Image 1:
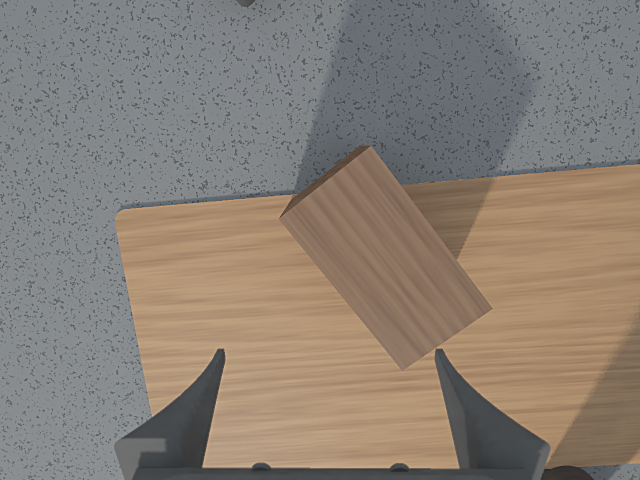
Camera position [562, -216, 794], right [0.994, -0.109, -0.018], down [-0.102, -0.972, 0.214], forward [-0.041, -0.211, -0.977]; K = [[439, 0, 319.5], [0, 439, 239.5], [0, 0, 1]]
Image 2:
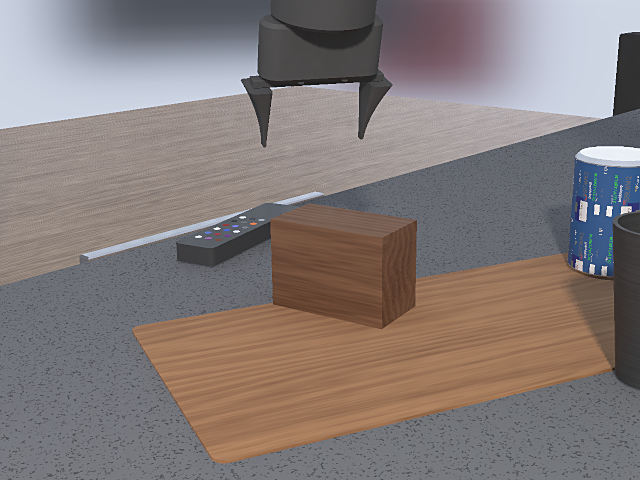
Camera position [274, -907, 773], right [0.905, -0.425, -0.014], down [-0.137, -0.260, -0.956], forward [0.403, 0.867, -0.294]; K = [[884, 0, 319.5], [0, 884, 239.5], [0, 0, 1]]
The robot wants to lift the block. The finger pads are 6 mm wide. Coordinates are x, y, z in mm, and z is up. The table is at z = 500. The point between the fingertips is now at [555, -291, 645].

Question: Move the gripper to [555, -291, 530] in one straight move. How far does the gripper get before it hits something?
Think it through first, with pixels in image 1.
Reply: Path of the gripper's tip: [329, 353] to [328, 267]
Height above the table: 145 mm to 30 mm
After 69 mm, a finger hits the block at [403, 295].
Answer: About 69 mm

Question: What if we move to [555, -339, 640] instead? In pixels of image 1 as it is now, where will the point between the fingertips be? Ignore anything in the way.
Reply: [341, 457]

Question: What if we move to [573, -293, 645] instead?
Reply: [379, 353]

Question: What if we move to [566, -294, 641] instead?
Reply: [359, 352]

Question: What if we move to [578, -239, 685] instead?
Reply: [401, 228]

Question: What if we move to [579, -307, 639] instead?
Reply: [396, 377]

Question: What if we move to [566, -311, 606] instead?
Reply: [357, 352]

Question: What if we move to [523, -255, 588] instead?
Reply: [255, 234]
